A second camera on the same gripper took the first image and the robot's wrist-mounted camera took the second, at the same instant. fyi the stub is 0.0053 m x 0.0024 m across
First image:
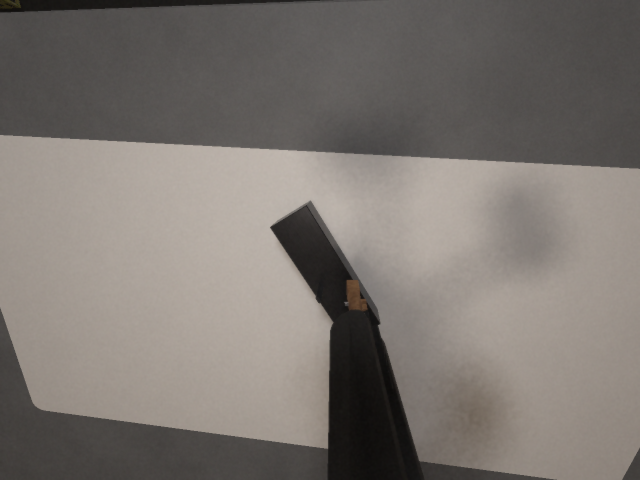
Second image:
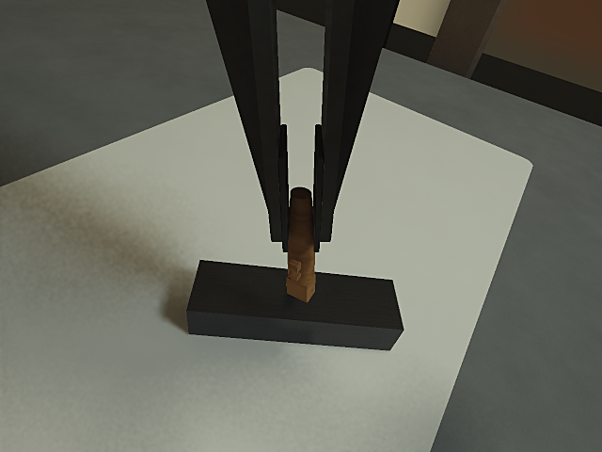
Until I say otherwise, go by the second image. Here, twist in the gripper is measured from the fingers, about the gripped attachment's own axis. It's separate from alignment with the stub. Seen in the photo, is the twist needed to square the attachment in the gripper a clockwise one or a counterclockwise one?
It's a counterclockwise twist.
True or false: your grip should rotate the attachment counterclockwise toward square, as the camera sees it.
True
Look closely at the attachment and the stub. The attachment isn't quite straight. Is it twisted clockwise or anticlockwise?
clockwise
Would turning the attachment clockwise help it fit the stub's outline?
No.
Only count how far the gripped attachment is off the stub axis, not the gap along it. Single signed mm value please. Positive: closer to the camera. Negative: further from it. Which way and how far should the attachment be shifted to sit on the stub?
-26
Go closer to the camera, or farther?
Farther.
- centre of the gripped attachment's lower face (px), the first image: (352, 286)
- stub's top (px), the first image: (318, 300)
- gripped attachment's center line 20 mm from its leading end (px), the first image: (355, 306)
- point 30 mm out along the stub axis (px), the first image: (313, 326)
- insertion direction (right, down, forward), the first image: [0.09, -0.29, 0.95]
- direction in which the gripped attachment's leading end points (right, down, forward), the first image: [0.02, -0.43, 0.90]
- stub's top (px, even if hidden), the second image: (300, 253)
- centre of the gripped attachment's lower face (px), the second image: (301, 292)
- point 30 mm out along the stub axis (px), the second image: (311, 208)
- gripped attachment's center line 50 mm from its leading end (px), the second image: (301, 203)
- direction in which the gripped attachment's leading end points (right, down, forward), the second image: [0.00, 0.73, 0.68]
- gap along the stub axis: 4 mm
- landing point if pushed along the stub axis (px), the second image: (299, 297)
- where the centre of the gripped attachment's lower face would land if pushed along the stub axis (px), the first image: (352, 283)
